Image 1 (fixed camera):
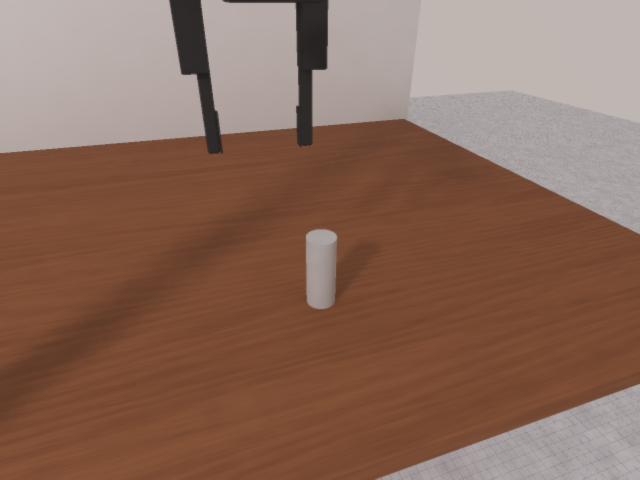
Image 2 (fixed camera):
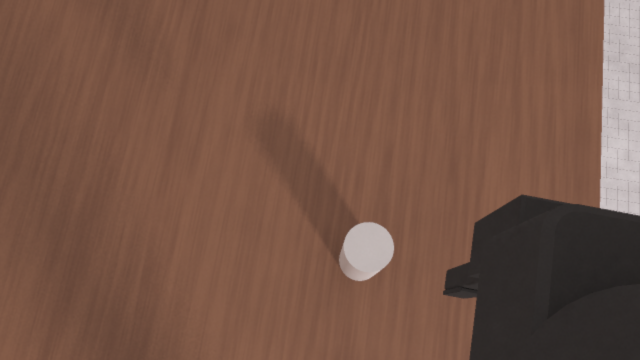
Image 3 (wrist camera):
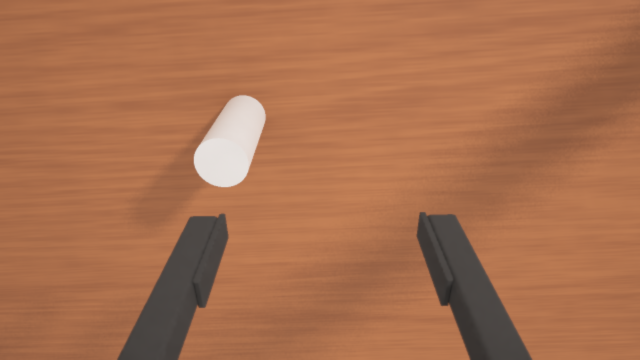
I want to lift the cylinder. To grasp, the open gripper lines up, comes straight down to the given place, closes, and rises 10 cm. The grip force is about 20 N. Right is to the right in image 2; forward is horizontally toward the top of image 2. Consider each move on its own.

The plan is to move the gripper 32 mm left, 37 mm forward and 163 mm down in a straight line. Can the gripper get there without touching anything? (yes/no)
no

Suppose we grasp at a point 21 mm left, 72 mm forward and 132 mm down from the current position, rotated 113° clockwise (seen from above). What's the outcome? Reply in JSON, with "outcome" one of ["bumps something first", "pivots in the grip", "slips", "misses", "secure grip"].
{"outcome": "secure grip"}

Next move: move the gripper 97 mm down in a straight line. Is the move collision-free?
Yes.

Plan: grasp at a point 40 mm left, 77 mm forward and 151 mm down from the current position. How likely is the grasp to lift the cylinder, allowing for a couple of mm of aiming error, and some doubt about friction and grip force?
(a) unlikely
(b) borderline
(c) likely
a

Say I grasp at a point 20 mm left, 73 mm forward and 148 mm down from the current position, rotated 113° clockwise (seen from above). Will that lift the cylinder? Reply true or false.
true

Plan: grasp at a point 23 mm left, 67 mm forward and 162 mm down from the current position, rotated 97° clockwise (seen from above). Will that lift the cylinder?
Yes

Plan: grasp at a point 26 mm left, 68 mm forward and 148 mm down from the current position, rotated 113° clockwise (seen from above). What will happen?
It's held firmly, and lifts cleanly.
